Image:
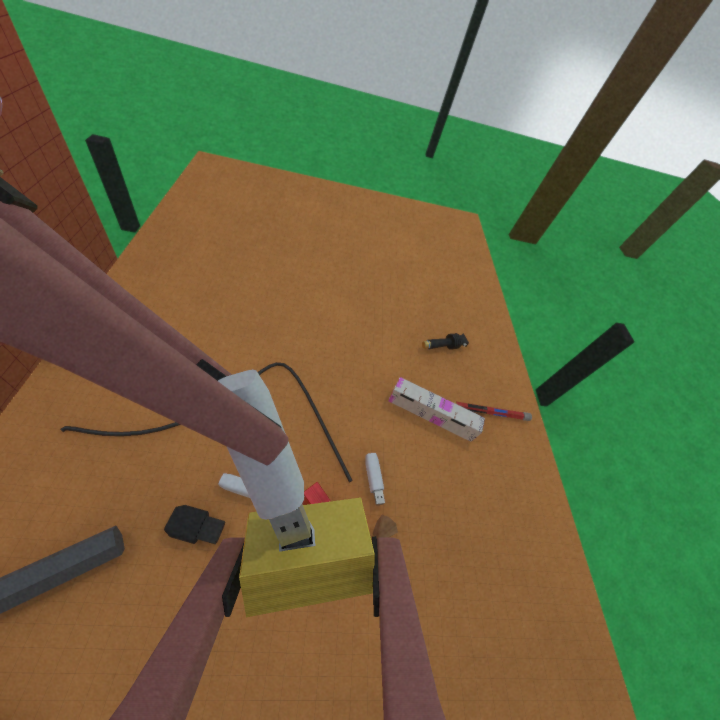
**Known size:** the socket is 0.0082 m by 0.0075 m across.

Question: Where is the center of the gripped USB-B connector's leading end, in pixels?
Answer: (296, 531)
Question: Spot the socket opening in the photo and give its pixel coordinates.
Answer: (297, 534)
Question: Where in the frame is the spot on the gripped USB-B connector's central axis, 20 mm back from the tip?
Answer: (272, 474)
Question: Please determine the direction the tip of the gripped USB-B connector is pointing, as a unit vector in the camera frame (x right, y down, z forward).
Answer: [0.24, 0.91, 0.35]
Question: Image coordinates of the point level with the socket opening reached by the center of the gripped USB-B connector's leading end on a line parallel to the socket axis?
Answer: (296, 534)
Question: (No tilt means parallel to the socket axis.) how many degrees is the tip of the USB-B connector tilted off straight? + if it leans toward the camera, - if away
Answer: +4.9°
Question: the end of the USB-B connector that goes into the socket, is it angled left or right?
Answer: right
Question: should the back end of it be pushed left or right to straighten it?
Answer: right
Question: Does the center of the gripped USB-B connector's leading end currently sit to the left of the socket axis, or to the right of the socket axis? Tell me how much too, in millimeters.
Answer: 0 mm
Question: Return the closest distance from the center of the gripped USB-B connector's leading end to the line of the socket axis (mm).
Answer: 0
